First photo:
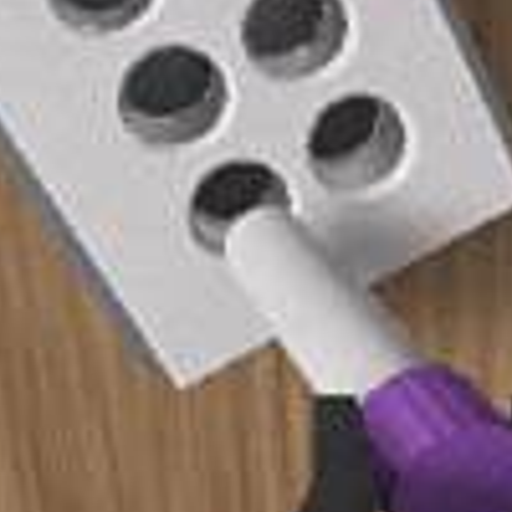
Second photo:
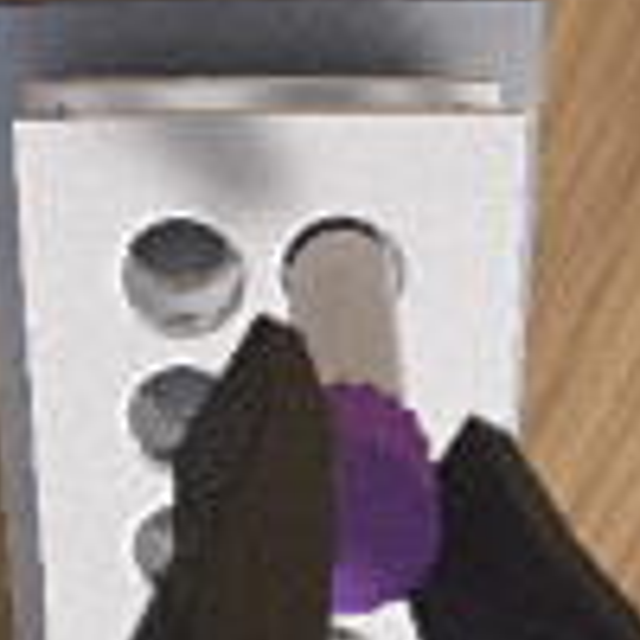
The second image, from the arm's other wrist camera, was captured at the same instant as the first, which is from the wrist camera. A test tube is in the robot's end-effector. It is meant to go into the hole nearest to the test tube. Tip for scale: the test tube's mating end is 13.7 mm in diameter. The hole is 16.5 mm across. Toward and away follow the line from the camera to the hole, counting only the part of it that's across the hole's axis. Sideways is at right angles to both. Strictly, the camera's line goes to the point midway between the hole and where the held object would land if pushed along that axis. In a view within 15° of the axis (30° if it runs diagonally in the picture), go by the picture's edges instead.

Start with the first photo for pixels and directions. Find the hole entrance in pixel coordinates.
[244, 211]

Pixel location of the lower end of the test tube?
[265, 244]

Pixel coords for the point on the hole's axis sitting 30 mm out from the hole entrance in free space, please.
[276, 278]

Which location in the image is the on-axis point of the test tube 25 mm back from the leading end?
[316, 306]

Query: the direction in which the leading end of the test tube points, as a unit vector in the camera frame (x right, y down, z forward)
[-0.25, -0.52, 0.82]

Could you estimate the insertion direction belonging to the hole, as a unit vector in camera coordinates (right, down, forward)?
[-0.13, -0.52, 0.84]

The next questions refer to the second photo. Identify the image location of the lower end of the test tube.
[343, 278]

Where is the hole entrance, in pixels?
[339, 274]

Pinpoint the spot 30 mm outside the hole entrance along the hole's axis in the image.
[363, 361]

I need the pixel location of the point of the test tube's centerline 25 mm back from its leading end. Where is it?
[343, 340]

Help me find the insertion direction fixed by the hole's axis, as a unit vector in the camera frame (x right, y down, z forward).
[0.06, -0.47, 0.88]

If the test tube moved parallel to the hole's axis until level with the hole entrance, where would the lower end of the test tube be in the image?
[336, 254]

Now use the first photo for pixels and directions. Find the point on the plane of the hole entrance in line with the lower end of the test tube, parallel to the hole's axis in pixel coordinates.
[255, 224]

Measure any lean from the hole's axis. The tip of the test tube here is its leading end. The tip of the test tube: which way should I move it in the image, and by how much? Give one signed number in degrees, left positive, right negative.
-6°

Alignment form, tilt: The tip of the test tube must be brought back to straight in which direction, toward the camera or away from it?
The tip must be brought back 3° away from the camera.

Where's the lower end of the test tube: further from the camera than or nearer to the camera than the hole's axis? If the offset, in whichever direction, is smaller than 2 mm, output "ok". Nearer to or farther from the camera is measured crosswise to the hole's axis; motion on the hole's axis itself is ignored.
Further

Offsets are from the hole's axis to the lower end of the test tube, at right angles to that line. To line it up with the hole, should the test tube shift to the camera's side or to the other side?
the camera's side
